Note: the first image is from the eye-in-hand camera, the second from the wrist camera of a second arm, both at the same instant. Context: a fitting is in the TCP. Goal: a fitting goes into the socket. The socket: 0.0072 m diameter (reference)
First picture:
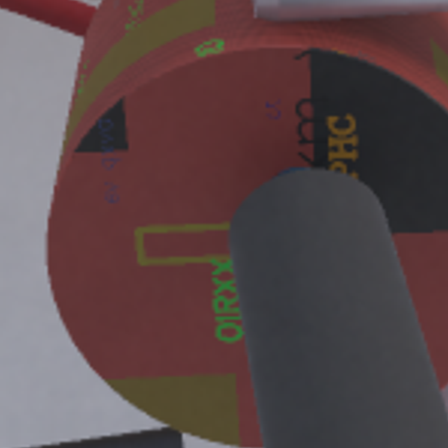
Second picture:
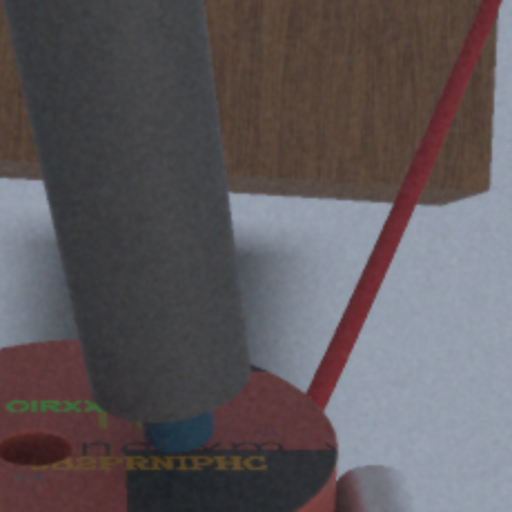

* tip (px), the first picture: [297, 193]
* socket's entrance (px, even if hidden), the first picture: [314, 311]
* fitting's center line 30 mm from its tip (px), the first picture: [346, 396]
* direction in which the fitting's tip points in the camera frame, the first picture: [-0.19, -0.66, 0.73]
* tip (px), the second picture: [180, 433]
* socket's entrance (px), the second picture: [34, 446]
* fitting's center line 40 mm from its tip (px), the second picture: [111, 43]
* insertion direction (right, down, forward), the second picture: [0.00, 0.93, 0.36]
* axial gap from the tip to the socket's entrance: 1 mm
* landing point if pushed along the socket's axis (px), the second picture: [180, 440]
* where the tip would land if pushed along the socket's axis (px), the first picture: [297, 189]
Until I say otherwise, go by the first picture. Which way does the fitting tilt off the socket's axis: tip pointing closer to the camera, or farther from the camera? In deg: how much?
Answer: closer, 10°
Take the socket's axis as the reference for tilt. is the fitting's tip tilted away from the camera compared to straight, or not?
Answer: no
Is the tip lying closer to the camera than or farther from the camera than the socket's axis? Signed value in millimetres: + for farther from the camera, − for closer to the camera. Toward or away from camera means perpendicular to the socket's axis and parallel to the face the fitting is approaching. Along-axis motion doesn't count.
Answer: -14
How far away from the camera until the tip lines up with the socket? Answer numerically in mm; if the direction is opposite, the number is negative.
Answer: 14
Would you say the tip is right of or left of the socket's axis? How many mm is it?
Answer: left, 1 mm
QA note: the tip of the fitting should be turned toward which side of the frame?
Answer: Right
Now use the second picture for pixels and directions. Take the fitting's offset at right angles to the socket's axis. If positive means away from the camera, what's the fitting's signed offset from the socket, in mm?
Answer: +1 mm
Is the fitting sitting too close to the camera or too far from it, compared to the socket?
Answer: Too far
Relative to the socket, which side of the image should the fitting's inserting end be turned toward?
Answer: Left
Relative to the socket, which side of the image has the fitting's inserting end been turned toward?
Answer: Right
